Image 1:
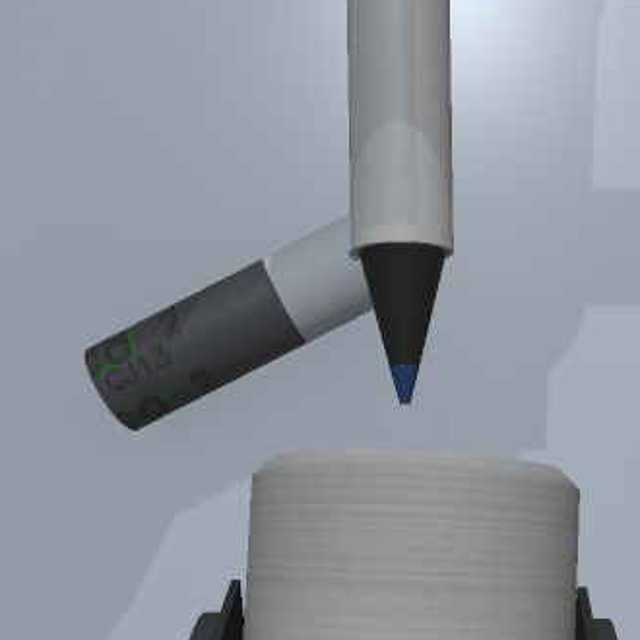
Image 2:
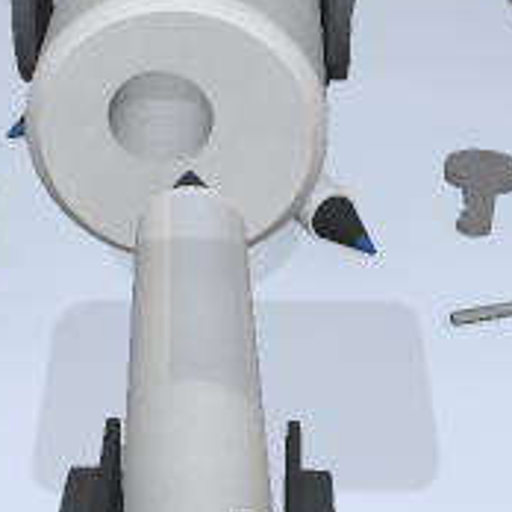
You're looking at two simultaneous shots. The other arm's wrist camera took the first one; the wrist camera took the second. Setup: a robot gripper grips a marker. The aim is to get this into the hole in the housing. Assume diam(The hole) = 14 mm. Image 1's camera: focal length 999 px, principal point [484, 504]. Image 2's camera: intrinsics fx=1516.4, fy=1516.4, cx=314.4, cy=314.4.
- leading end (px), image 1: [405, 404]
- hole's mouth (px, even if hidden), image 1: [433, 465]
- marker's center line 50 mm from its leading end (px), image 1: [398, 10]
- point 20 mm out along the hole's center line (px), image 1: [440, 307]
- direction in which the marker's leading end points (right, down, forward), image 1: [0.01, 1.00, 0.03]
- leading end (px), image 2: [189, 175]
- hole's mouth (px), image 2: [160, 118]
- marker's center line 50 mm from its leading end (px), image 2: [193, 362]
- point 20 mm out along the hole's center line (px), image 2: [150, 190]
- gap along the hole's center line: 0.0083 m
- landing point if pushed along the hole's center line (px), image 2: [192, 146]
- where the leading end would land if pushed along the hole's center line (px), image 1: [402, 467]

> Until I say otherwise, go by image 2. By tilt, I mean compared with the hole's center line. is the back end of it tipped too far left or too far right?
right

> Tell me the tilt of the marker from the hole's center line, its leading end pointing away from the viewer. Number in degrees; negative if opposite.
6

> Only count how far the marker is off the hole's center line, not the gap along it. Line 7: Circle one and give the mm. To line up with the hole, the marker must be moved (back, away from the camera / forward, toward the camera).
Forward, toward the camera, 3.5 mm

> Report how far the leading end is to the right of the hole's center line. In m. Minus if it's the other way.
0.0046

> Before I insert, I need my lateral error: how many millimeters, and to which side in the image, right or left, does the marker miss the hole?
4.6 mm, right
